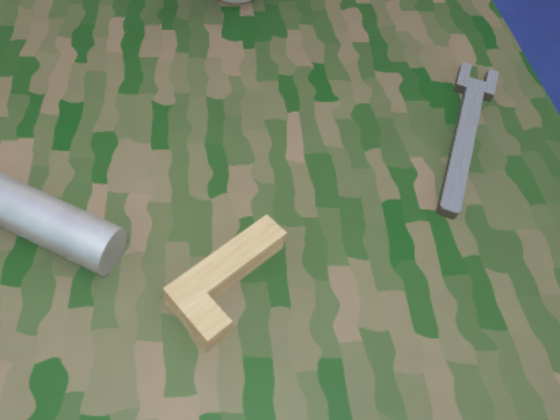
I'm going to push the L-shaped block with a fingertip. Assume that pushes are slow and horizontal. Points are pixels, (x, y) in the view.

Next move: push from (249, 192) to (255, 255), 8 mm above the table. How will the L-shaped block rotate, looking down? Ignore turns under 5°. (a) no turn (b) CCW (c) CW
c
